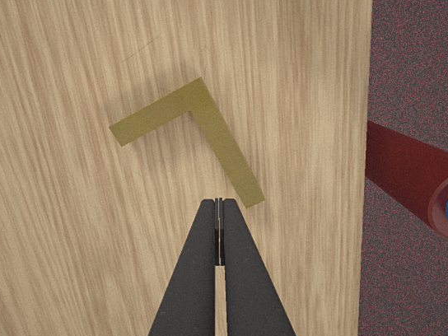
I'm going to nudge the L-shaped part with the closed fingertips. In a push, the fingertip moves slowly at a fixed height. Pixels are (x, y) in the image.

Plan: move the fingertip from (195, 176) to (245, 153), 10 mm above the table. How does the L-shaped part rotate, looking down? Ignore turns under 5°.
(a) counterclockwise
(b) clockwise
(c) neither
a
